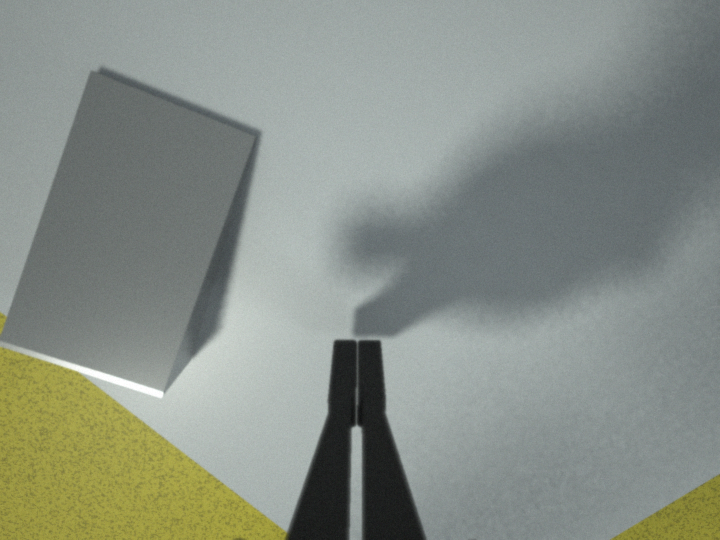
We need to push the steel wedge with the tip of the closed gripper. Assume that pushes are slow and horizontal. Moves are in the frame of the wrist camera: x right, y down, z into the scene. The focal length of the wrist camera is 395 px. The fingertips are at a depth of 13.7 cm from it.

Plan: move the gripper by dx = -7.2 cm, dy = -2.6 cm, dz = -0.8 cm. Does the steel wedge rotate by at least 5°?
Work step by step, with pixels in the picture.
The push goes from (357, 352) to (136, 278).
In the picture, it goes mostly left.
The center of mass is at (129, 267). Projected to the push's height, it's at (123, 270).
The push's line passes through the center of mass.
Pushing left, through the center of mass, slides it with almost no turn.
Answer: No.
